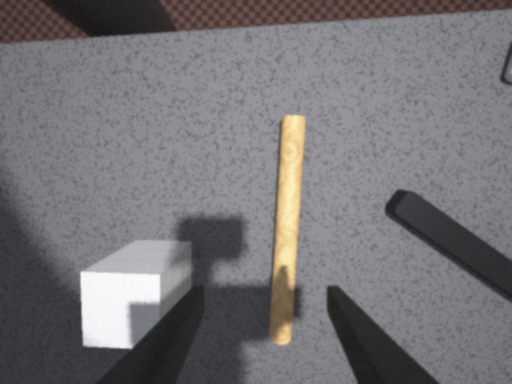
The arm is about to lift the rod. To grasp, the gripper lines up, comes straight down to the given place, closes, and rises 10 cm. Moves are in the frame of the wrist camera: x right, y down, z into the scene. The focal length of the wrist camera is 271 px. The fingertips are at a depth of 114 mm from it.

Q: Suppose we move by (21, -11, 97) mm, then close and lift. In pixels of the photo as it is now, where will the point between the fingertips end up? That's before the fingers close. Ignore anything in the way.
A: (288, 234)

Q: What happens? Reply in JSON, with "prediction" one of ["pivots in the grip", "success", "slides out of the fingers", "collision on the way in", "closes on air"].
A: {"prediction": "closes on air"}

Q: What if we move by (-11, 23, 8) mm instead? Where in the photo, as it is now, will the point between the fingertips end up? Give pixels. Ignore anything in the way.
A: (240, 341)

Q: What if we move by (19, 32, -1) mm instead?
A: (311, 375)

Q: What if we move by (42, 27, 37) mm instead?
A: (338, 321)

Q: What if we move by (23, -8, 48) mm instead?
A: (300, 252)

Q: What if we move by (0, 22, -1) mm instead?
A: (265, 351)

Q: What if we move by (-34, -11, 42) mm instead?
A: (202, 250)

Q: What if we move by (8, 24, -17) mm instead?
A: (289, 383)
